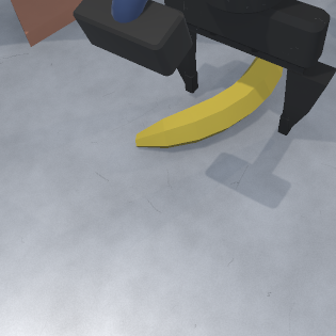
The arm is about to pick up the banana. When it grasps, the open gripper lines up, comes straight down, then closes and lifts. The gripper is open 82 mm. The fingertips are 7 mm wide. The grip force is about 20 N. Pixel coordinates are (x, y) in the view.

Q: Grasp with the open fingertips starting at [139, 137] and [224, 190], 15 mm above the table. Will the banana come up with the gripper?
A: No
